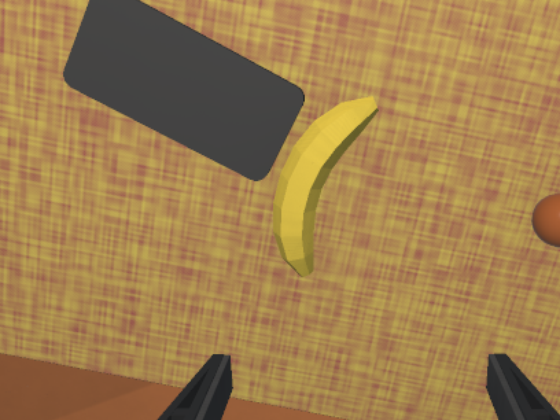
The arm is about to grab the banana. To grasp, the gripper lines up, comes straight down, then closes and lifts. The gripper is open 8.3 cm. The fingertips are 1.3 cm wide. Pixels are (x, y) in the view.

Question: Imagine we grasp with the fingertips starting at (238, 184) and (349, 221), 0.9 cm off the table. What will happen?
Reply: It's held firmly, and lifts cleanly.
